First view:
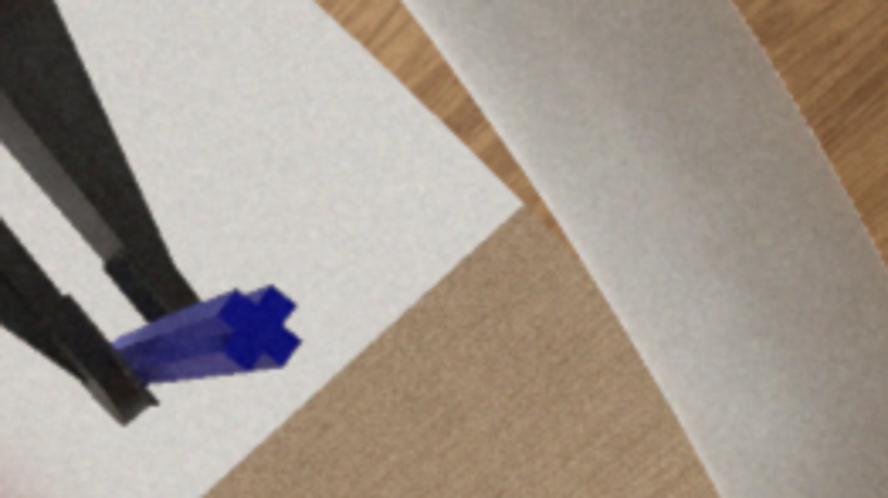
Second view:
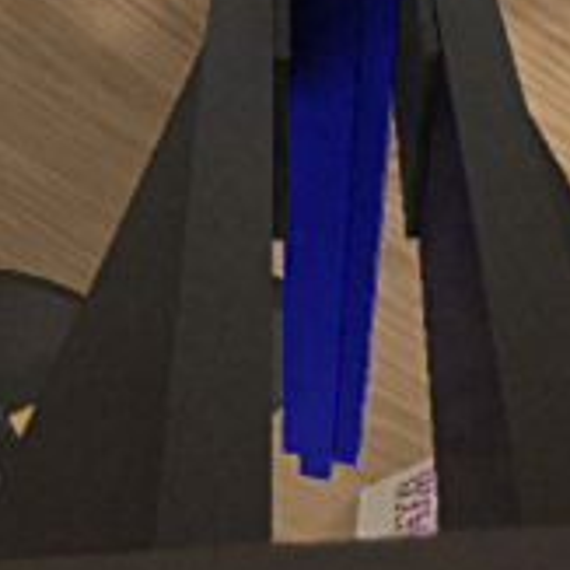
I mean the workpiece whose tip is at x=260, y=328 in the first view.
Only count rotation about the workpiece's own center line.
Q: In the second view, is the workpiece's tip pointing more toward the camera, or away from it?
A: away

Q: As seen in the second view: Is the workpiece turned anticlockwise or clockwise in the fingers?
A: clockwise

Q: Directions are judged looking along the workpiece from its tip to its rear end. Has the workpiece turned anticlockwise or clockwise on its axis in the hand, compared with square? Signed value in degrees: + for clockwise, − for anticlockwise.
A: -13
